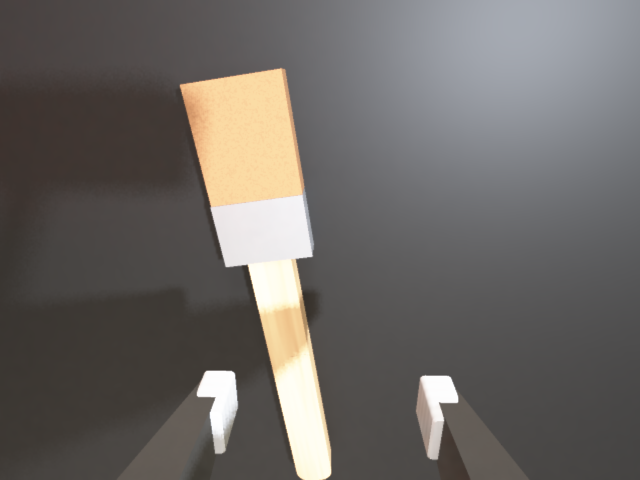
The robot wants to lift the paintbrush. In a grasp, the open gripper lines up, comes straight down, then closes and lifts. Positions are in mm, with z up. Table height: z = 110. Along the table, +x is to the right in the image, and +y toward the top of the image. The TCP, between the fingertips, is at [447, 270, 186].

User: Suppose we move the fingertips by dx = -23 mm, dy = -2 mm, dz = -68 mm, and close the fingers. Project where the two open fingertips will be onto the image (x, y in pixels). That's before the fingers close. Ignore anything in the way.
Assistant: [217, 279] and [330, 280]

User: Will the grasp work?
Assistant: Yes

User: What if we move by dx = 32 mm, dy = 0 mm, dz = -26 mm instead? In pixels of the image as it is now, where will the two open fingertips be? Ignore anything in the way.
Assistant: [349, 335] and [499, 338]

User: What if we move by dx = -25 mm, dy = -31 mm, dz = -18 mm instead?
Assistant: [182, 420] and [324, 424]

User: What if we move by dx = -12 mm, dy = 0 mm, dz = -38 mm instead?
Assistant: [226, 312] and [362, 314]

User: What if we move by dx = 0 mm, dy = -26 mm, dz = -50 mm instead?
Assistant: [268, 350] and [388, 353]

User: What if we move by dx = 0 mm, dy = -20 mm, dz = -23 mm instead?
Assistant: [255, 388] and [399, 391]

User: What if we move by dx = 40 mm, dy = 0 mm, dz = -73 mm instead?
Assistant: [363, 271] and [476, 273]

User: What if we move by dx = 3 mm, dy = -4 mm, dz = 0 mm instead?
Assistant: [247, 401] and [426, 405]

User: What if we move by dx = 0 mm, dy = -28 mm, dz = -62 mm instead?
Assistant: [272, 338] and [383, 340]
